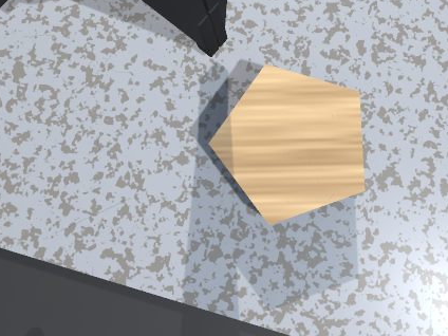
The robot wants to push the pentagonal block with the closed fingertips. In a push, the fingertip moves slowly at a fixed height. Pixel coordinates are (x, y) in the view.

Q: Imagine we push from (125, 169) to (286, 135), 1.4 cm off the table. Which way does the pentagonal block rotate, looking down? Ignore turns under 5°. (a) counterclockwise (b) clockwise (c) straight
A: b
